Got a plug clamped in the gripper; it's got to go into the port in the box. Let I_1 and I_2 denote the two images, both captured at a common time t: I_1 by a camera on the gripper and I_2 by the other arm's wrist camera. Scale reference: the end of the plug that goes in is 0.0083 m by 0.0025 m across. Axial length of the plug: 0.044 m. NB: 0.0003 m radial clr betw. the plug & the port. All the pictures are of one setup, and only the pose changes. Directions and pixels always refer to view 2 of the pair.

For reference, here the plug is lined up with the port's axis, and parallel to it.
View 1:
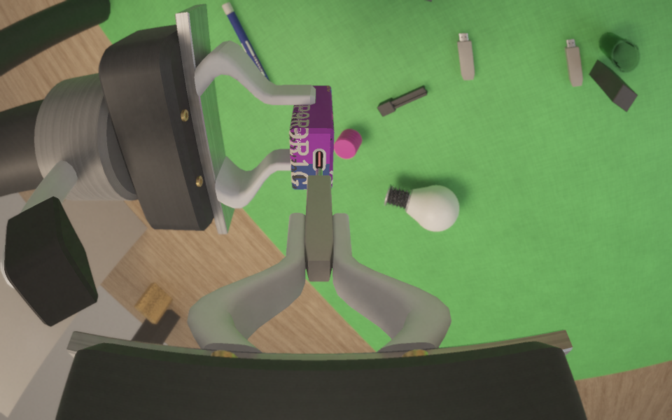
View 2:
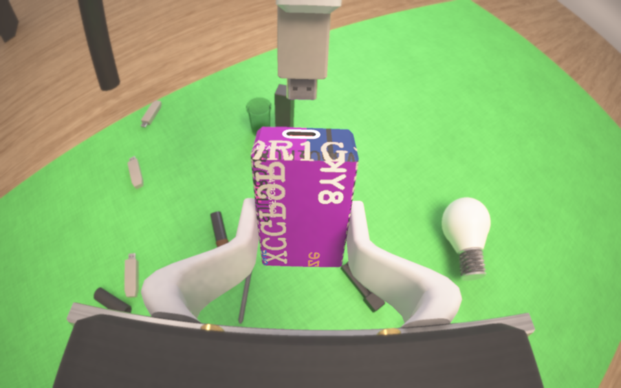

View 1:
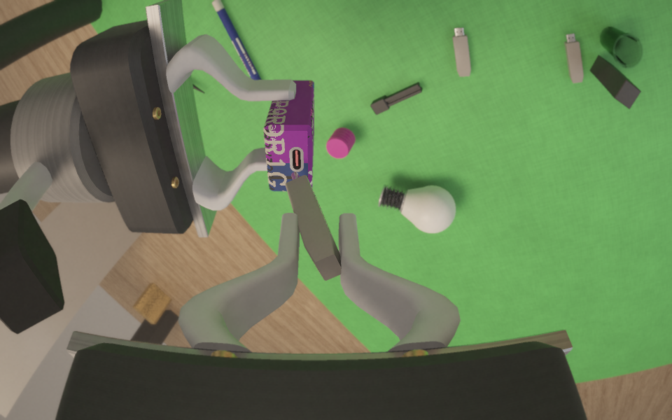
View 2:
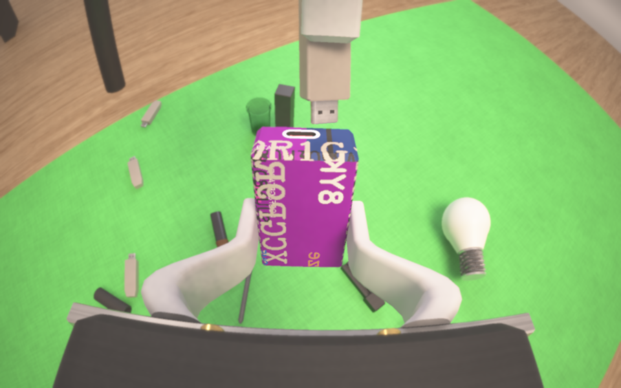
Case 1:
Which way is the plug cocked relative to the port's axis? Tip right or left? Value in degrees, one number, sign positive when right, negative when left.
3

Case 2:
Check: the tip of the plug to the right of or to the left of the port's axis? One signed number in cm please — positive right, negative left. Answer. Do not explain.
0.65

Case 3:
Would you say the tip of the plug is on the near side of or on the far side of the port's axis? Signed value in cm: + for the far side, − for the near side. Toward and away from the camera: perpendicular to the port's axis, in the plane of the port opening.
0.04

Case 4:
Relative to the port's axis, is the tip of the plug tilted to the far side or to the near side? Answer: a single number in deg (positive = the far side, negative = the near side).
-14

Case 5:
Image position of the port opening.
(301, 134)

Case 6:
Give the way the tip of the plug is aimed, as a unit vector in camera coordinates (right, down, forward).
[0.01, 0.90, 0.43]

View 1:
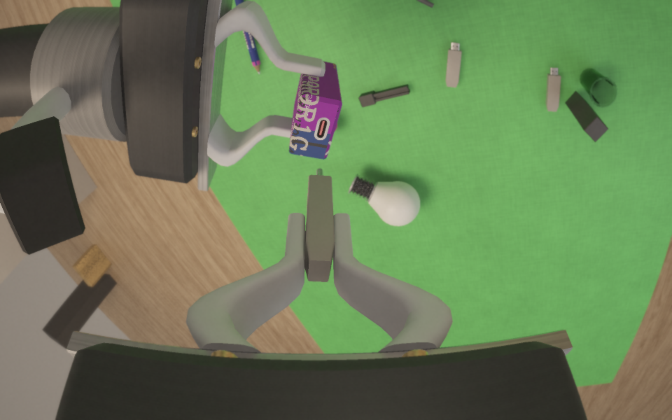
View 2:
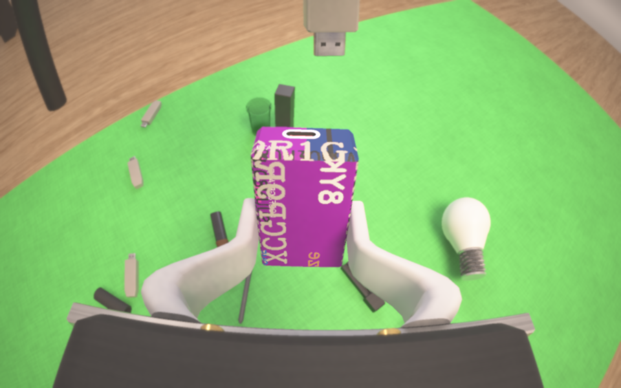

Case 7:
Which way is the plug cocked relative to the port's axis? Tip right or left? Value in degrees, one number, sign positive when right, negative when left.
2

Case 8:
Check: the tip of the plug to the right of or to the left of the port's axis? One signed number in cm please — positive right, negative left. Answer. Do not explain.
0.67

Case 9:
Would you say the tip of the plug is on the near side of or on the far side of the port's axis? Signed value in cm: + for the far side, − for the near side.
0.02

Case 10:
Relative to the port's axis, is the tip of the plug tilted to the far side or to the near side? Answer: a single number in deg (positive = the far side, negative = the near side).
1

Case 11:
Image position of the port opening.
(301, 134)

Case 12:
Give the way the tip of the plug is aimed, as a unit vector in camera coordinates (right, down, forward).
[0.00, 0.76, 0.66]

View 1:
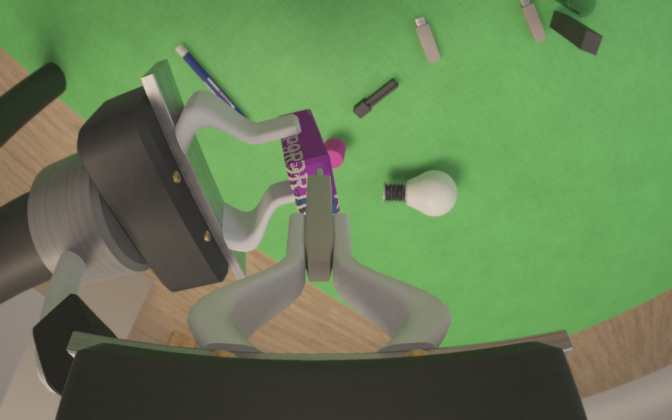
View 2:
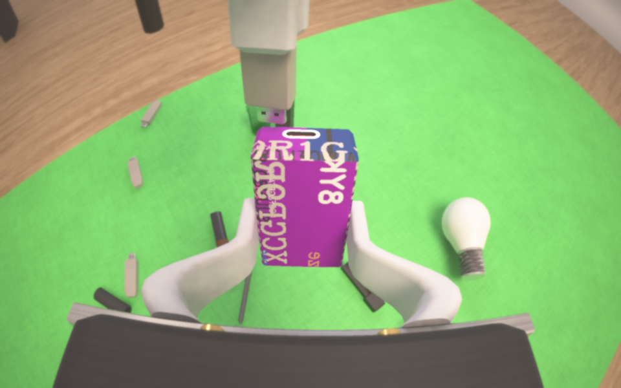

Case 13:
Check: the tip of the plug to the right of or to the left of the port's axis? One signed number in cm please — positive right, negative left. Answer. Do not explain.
-0.84

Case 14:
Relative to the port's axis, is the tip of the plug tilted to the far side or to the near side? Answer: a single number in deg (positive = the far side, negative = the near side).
10

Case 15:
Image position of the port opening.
(301, 134)

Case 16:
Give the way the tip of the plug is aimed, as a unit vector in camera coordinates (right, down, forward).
[-0.04, 0.64, 0.77]

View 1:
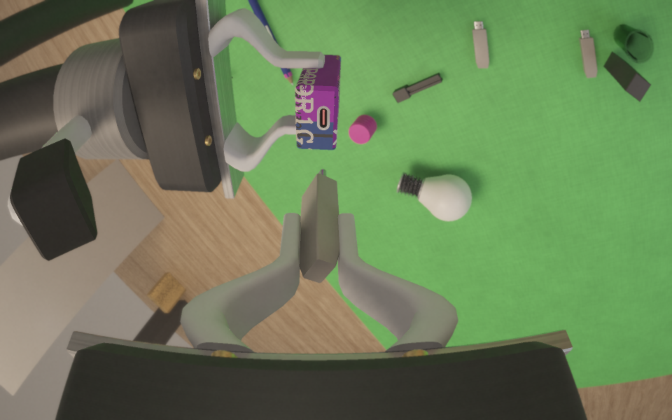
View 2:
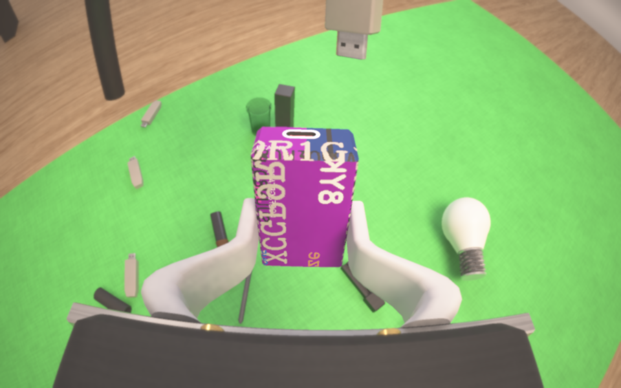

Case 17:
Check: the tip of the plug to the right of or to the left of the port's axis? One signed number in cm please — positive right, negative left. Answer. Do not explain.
1.23

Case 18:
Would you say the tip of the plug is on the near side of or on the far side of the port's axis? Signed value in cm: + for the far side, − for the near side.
0.09

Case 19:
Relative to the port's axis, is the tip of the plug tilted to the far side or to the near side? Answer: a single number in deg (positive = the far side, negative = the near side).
-4

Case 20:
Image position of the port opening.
(301, 134)

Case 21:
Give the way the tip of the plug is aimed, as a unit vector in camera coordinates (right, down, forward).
[-0.03, 0.81, 0.58]
